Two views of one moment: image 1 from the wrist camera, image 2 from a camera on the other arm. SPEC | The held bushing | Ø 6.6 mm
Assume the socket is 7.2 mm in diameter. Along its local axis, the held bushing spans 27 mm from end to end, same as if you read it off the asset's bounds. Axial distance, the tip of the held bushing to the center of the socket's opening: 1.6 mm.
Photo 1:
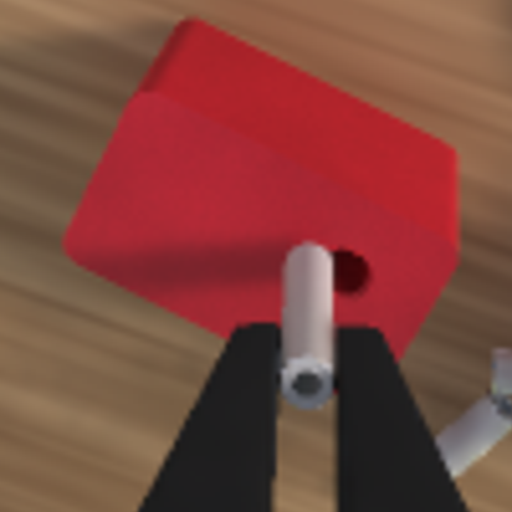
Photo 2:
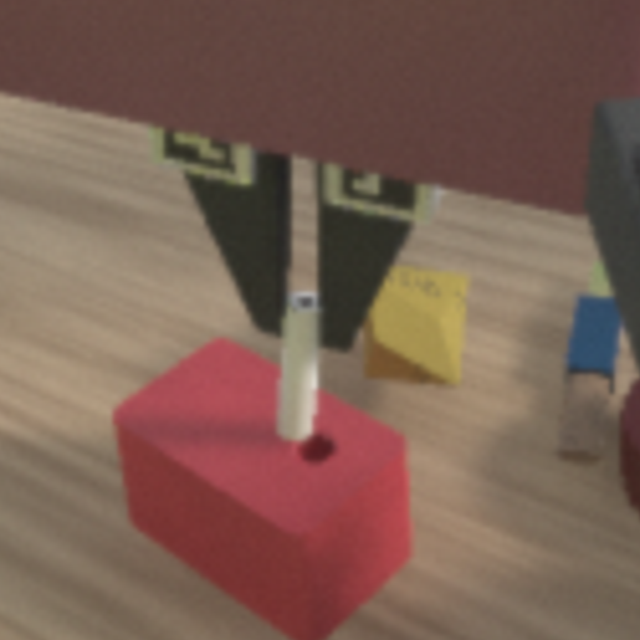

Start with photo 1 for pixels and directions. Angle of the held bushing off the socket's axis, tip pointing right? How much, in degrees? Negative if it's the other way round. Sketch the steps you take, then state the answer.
Tip at (308, 265)
20 mm back along its center line: (307, 347)
If it were straight, that would be at (287, 361)
The difference has a component of 16.8 px right
At about 8.16 px/mm, that's 16.8 / 8.16 = 2.1 mm
Its tail end leans asin(2.1 / 20) = 6° that way, so its tip points left
Answer: -6

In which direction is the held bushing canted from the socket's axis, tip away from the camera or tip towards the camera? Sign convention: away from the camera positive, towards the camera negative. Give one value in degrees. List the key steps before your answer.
If it were straight, the held bushing would be seen about 35° from end-on
It's seen about 28° from end-on
Its tail end leans 35 - 28 = 7° towards the camera, so its tip points away from the camera
Answer: 7

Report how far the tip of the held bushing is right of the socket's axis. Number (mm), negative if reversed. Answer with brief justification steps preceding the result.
Tip at (308, 265), socket at (342, 274)
Gap along the axis ≈ 1.6 mm
Pushed straight in, it lands at (310, 259)
Its miss has a component of 34.7 px left
Scale that way ≈ 7.11 px/mm
Offset = 34.7 / 7.11 = 4.9 mm
Answer: -4.9
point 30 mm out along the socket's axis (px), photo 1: (316, 428)
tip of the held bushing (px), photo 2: (294, 428)
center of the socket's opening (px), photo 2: (315, 446)
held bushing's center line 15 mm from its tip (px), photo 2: (300, 360)
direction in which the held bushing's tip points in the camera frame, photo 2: [-0.07, 0.93, 0.36]
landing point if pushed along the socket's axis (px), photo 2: (294, 435)

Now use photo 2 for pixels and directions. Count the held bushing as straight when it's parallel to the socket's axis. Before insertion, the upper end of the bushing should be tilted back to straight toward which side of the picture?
Left
